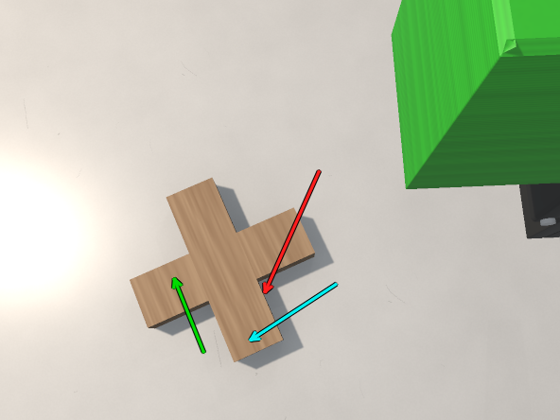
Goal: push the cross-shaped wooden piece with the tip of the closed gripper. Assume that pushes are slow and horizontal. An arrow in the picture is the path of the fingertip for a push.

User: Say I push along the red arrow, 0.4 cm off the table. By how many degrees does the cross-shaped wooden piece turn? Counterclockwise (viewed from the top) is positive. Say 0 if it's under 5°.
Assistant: -40

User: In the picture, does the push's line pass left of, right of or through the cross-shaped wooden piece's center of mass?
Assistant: Right of it

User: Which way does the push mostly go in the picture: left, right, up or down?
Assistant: down
